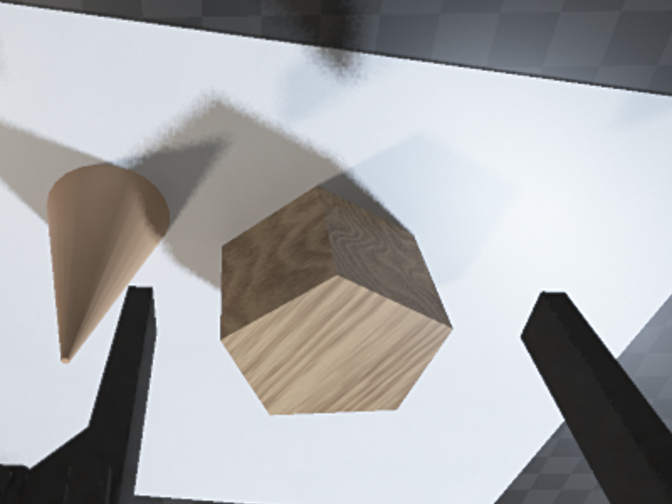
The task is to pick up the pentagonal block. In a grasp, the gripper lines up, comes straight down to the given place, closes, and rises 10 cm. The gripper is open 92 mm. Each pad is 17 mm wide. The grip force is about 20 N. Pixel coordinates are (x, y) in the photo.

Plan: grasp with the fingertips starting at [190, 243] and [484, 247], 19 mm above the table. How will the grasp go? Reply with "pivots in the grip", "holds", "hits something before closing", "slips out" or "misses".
slips out
